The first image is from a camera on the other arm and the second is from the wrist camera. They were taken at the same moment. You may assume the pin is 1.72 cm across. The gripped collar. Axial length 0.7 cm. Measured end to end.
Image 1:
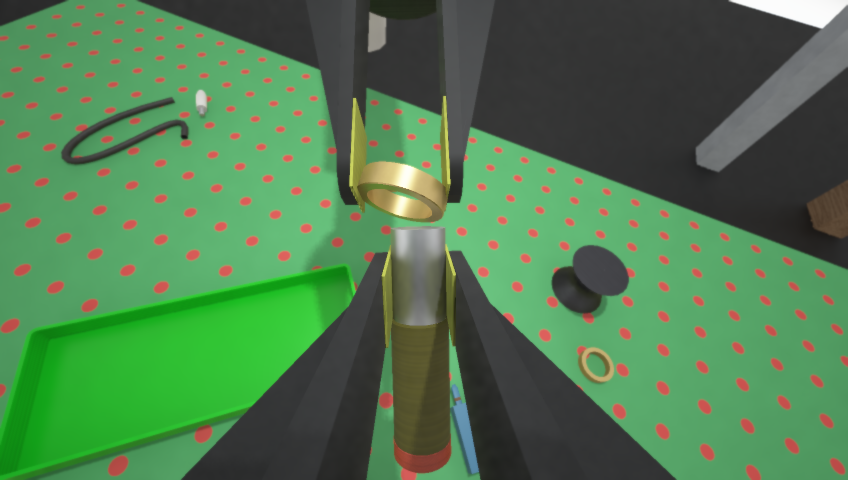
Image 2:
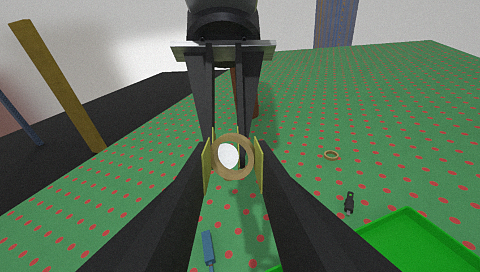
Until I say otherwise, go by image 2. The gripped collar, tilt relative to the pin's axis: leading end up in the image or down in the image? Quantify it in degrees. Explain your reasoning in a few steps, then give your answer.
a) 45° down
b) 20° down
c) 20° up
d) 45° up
Leading end at (233, 154)
10 mm back along its center line: (228, 160)
If it were straight, that would be at (233, 154)
The difference has a component of 6.2 px down in the image
At about 1.8 px/mm, that's 6.2 / 1.8 = 3.4 mm
Its back end leans asin(3.4 / 10) = 20° that way, so its leading end points up in the image
Final answer: c
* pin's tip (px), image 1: (417, 227)
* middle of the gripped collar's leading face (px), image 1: (399, 204)
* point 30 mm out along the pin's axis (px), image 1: (415, 129)
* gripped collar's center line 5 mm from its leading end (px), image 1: (404, 190)
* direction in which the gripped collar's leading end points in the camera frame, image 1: [-0.27, 0.93, -0.25]
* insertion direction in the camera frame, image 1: [0.02, 1.00, 0.10]
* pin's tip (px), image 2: (225, 156)
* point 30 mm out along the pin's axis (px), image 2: (223, 156)
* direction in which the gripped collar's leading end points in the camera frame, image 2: [0.25, -0.24, 0.94]
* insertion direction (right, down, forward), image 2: [-0.03, 0.11, 0.99]
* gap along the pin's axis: 7.2 mm
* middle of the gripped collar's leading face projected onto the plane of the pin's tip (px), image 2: (233, 154)
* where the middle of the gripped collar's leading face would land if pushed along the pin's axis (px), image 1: (400, 228)

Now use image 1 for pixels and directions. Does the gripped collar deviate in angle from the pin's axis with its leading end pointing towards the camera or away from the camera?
towards

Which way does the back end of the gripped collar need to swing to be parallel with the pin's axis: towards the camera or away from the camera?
towards
